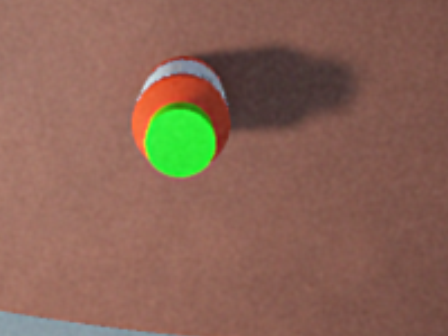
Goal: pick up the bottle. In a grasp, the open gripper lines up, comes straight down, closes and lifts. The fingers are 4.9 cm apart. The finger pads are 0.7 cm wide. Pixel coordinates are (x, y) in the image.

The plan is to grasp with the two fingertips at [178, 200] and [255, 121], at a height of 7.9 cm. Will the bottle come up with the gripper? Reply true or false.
false
